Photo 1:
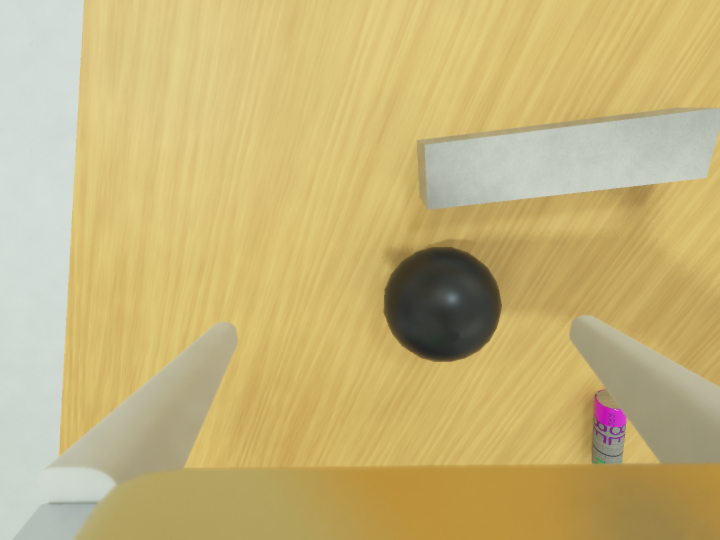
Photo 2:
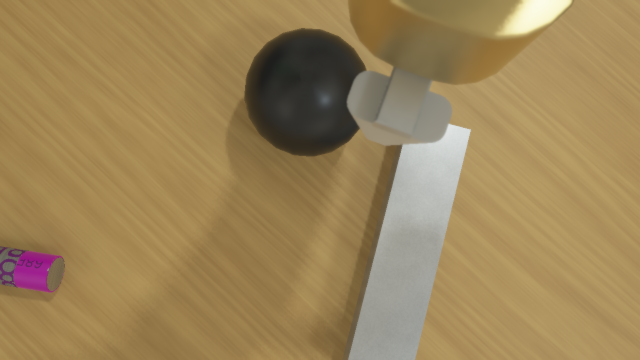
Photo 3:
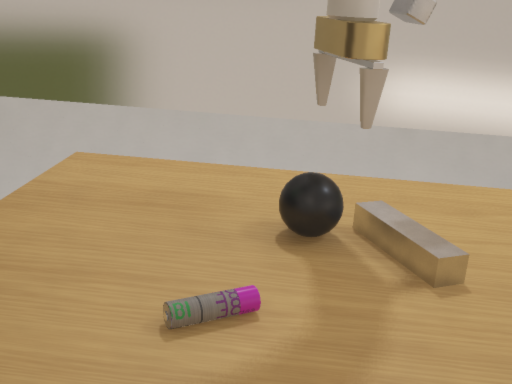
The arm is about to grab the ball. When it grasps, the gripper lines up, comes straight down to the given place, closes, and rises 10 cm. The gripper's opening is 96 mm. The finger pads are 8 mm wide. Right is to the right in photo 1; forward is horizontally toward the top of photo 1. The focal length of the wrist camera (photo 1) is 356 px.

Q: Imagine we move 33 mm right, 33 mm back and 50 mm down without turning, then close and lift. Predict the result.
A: It slips out of the fingers as they lift.

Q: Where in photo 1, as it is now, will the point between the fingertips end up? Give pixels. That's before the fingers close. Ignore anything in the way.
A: [460, 330]

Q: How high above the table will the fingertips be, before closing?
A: 56 mm

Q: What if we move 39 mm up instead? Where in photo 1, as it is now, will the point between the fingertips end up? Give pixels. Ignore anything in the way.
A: [423, 448]

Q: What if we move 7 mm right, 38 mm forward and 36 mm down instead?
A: [418, 176]

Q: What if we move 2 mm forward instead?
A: [402, 324]

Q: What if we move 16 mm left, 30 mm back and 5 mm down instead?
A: [349, 397]

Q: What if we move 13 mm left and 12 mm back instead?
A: [358, 364]

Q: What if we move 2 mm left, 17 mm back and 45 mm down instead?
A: [386, 304]
